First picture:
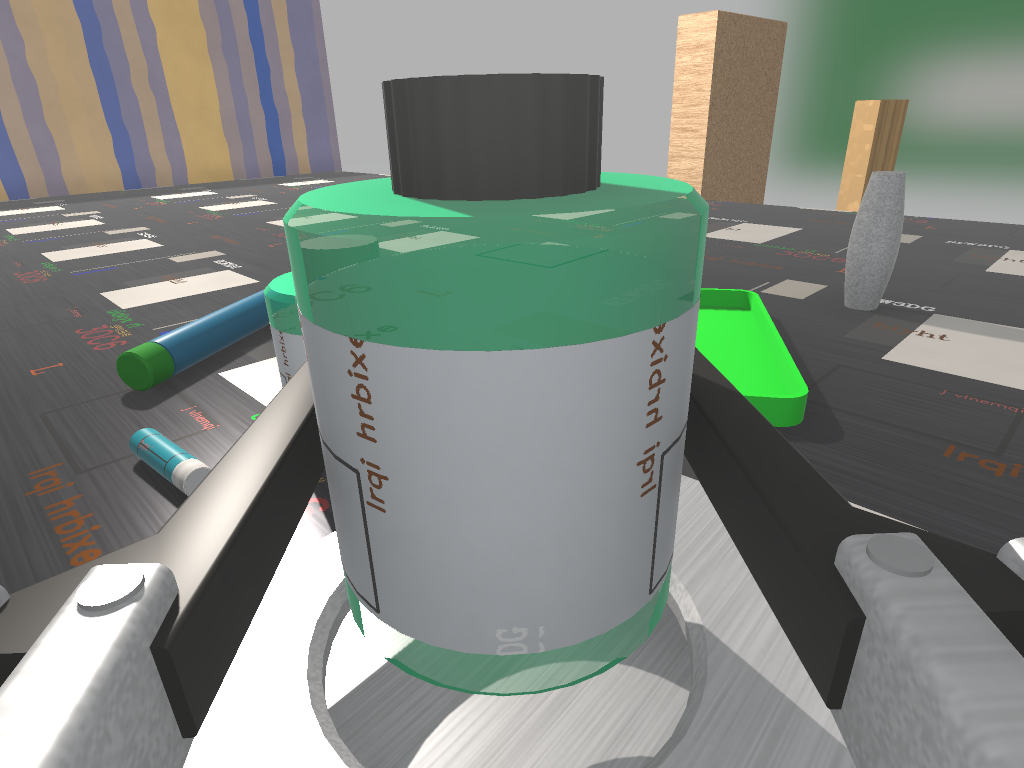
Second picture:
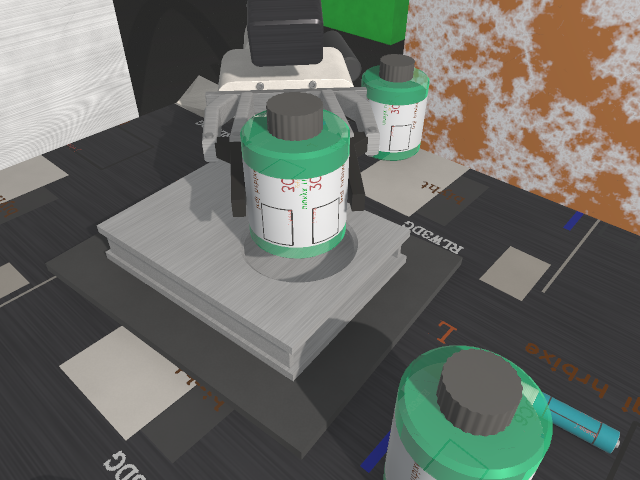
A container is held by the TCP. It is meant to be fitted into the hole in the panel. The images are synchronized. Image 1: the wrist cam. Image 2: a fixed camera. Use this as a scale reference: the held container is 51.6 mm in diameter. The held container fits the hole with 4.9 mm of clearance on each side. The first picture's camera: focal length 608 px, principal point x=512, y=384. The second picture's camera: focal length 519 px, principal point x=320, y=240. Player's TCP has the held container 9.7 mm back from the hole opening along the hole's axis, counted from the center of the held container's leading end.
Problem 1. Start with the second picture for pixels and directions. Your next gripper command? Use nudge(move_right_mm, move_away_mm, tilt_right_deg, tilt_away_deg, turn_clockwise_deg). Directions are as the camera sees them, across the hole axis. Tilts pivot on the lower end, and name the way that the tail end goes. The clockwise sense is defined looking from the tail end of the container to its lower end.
nudge(0.5, 1.6, 0, 0, 0)
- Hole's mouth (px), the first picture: x=507, y=620
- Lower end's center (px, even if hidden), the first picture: x=508, y=568
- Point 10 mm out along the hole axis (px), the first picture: x=505, y=573
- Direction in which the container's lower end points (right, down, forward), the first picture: [0.02, 0.91, 0.41]
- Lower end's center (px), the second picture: x=298, y=229
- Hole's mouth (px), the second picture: x=299, y=241
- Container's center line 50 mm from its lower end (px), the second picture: x=295, y=147
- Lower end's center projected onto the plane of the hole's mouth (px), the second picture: x=298, y=243
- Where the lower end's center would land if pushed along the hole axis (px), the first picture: x=510, y=613

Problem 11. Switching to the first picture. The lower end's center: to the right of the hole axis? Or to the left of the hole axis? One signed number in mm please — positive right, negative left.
1

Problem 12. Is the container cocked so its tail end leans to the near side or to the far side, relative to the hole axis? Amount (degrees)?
0 deg
